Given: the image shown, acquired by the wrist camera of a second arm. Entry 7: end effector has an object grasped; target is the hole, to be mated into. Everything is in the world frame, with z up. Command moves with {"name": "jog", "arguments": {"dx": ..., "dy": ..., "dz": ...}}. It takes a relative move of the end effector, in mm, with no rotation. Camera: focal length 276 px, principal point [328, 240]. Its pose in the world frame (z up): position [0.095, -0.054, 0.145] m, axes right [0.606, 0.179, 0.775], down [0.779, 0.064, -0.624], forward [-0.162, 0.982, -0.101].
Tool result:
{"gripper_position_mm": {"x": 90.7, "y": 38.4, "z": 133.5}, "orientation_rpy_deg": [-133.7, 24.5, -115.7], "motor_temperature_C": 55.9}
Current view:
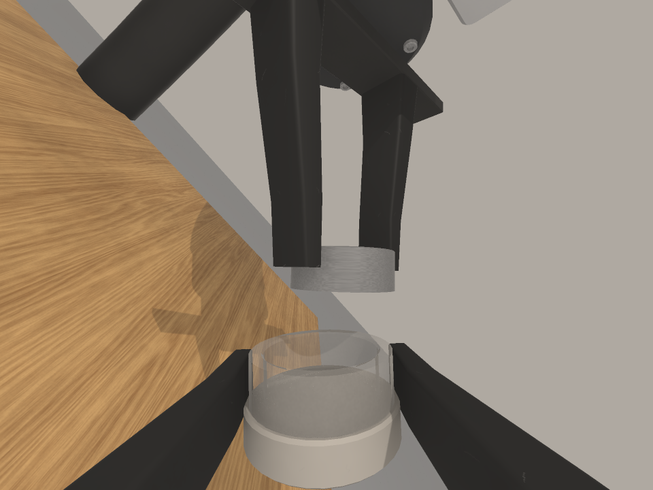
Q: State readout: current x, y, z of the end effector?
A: {"x": 90.7, "y": 38.4, "z": 133.5}

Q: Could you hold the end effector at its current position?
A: {"name": "jog", "arguments": {"dx": 0.0, "dy": 0.0, "dz": 0.0}}

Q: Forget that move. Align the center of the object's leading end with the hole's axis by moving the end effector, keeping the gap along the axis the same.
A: {"name": "jog", "arguments": {"dx": -3.7, "dy": -6.6, "dz": -5.0}}
